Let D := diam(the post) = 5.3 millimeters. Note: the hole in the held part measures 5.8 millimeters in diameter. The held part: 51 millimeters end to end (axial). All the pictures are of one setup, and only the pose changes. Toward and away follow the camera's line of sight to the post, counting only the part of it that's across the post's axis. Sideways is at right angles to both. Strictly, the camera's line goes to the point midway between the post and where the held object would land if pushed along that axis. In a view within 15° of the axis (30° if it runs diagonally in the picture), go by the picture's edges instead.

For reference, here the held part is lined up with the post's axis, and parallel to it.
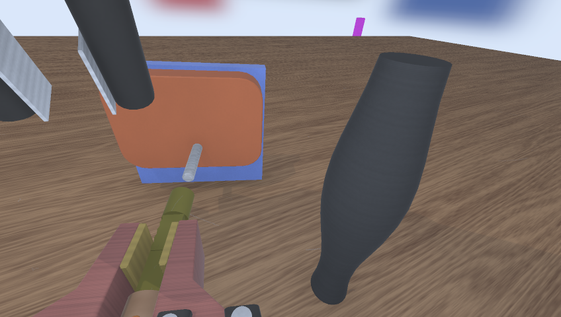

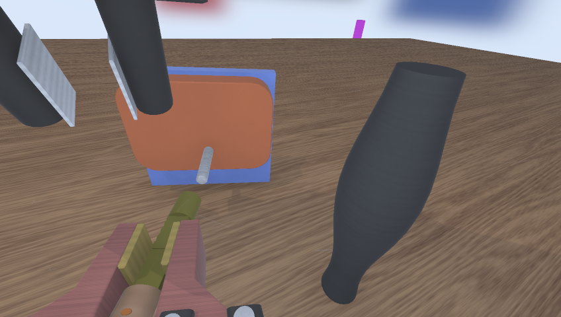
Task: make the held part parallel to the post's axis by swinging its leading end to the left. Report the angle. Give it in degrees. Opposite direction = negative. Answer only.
7
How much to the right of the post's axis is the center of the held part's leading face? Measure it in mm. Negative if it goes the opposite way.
-2.8
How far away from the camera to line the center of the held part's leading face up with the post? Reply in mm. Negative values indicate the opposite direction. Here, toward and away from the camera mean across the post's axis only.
-1.1
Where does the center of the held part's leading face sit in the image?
(190, 199)
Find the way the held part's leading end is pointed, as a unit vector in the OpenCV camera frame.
[-0.03, -0.46, 0.89]

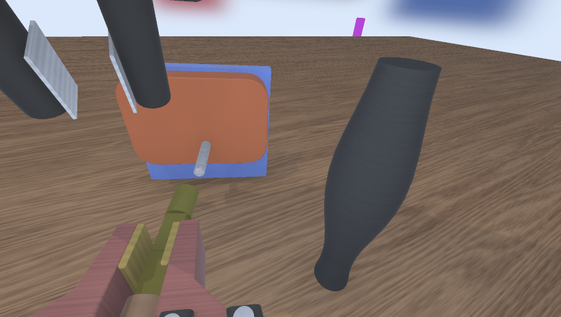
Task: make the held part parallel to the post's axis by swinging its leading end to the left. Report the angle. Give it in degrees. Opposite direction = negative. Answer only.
2
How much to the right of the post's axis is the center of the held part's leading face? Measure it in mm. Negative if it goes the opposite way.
-2.7
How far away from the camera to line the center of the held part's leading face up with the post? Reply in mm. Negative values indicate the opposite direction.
3.5
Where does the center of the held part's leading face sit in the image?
(187, 191)
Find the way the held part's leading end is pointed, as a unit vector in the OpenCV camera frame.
[-0.04, -0.62, 0.78]

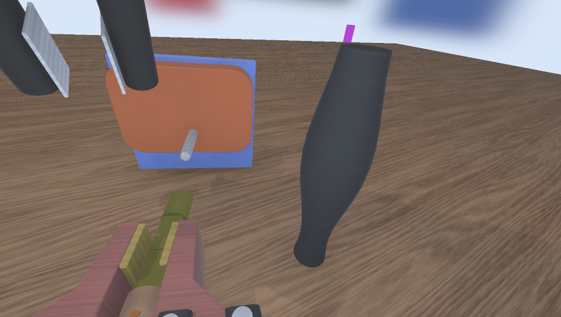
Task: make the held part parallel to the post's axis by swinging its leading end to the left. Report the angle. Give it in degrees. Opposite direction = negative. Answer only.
1
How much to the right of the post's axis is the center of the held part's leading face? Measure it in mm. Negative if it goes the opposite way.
4.0
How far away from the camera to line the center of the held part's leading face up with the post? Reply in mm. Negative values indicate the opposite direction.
-1.4
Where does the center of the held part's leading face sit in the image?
(181, 198)
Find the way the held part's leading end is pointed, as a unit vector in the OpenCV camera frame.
[-0.14, -0.49, 0.86]

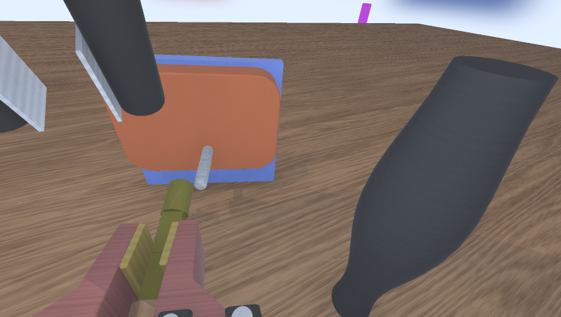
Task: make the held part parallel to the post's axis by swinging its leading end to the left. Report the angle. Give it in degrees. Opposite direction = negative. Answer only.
-3
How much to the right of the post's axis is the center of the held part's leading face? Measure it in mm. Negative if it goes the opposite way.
-7.3
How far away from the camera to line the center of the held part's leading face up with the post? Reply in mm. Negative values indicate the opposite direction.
0.2
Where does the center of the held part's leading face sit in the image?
(181, 185)
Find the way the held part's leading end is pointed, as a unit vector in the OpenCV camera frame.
[-0.08, -0.74, 0.67]

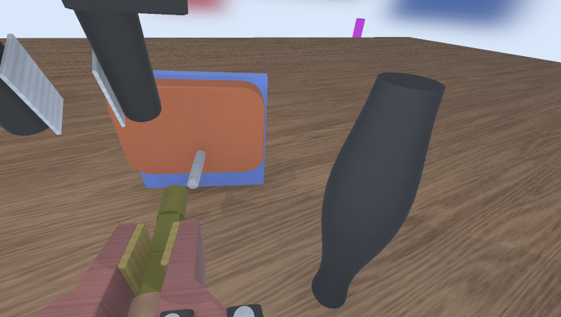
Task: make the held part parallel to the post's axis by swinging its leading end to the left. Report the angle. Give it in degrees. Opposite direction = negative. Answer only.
-5
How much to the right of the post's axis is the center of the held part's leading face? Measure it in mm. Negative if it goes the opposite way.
-5.8
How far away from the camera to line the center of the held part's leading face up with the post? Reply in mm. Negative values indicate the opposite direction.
4.8
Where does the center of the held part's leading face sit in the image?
(176, 192)
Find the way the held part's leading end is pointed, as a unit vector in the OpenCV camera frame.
[-0.19, -0.61, 0.77]

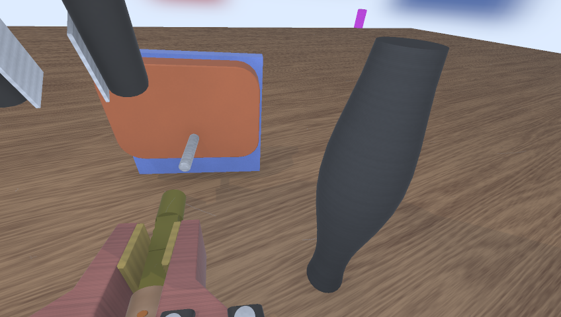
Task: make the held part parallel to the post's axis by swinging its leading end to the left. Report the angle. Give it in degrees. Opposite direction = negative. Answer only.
-4
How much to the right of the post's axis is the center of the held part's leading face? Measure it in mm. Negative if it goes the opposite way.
0.0
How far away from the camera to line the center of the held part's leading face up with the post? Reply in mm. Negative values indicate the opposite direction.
-5.5
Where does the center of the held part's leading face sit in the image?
(174, 197)
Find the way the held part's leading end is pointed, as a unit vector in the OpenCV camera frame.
[-0.23, -0.50, 0.83]

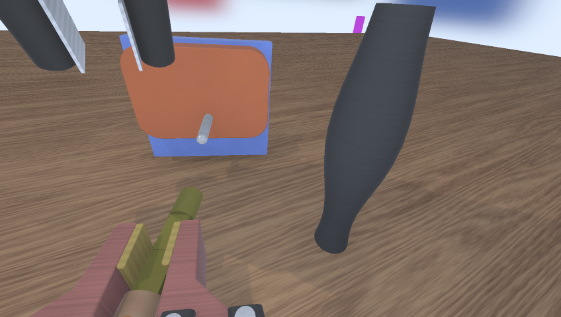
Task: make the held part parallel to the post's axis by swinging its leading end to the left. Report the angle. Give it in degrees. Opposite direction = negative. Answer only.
7
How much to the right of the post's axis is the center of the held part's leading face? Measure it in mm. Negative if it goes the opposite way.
2.4
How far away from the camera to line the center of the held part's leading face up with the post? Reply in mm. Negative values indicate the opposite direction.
-9.9
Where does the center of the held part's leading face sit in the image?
(192, 194)
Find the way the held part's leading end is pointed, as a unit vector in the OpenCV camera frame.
[0.01, -0.55, 0.83]
